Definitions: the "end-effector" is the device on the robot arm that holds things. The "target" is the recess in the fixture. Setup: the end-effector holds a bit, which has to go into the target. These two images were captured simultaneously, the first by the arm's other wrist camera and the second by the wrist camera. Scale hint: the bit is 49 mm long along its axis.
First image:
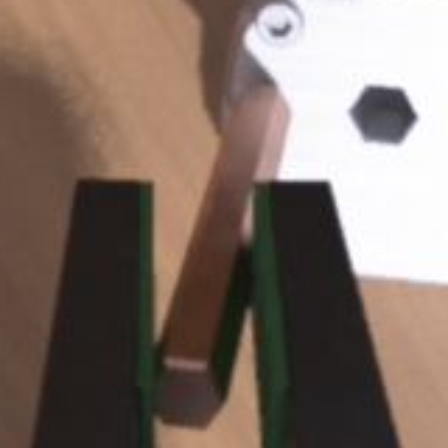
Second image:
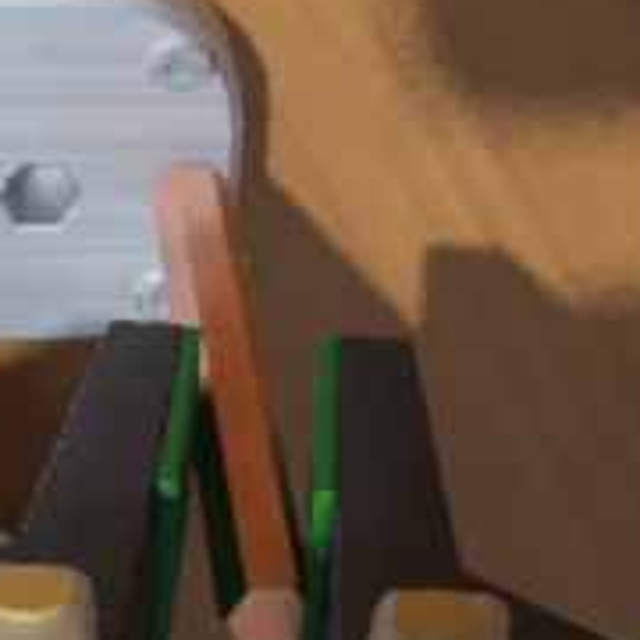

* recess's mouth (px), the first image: (383, 115)
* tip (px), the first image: (262, 108)
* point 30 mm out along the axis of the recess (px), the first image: (366, 272)
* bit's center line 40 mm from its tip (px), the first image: (202, 328)
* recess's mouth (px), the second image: (39, 197)
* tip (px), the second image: (189, 193)
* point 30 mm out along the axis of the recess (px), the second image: (57, 433)
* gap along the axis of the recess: 0.2 mm
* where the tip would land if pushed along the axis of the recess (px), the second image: (188, 192)
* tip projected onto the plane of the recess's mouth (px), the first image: (262, 107)

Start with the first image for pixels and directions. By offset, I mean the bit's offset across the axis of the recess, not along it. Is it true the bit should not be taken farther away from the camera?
Yes

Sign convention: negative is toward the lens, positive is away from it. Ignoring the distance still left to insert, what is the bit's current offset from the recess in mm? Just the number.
2.0

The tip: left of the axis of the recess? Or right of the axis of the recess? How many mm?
left, 11.4 mm

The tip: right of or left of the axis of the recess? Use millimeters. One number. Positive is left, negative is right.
11.4

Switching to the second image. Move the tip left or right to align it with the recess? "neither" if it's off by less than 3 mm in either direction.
left

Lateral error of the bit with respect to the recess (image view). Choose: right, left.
Right
